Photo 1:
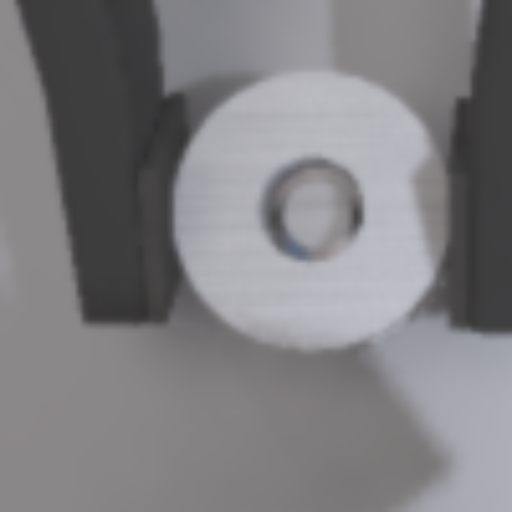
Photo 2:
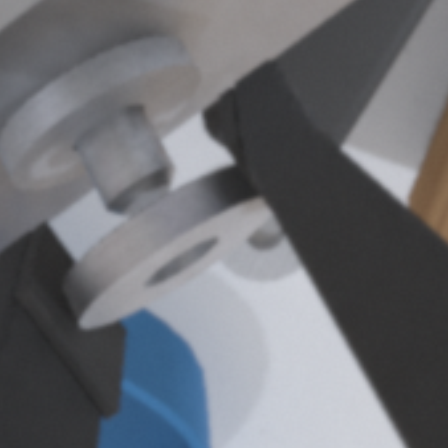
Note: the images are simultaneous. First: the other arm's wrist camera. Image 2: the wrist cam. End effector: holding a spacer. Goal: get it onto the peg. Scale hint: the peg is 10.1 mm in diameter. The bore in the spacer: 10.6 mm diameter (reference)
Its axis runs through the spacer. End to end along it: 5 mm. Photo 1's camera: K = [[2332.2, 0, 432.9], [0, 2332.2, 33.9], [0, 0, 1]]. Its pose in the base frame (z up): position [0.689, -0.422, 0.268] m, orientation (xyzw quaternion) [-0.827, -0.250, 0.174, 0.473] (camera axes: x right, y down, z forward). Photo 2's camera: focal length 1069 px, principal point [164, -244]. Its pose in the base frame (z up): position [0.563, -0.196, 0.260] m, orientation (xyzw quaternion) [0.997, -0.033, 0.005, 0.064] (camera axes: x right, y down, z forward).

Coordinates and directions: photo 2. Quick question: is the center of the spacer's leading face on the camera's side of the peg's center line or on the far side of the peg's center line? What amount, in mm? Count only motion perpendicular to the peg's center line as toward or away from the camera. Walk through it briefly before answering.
Leading end at [162, 226], peg at [147, 200]
Gap along the axis ≈ 3.6 mm
Pushed straight on, it lands at [149, 199]
Its miss has a component of 0.1 px towards the camera
Scale that way ≈ 1.88 px/mm
Offset = 0.1 / 1.88 = 0.1 mm
=> camera's side, 0.1 mm
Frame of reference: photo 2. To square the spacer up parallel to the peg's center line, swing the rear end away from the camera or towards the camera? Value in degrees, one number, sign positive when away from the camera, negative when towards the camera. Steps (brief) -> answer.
Leading end at [162, 226]
10 mm back along its center line: [204, 303]
If it were straight, that would be at [203, 304]
The difference has a component of 0.0 px towards the camera
At about 1.22 px/mm, that's 0.0 / 1.22 = 0.0 mm
Its rear end leans asin(0.0 / 10) = 0° that way
=> 0
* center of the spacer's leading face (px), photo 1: [316, 212]
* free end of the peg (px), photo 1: [317, 215]
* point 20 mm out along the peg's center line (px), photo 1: [296, 200]
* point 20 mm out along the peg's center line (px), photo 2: [230, 358]
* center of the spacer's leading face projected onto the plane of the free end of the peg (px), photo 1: [319, 215]
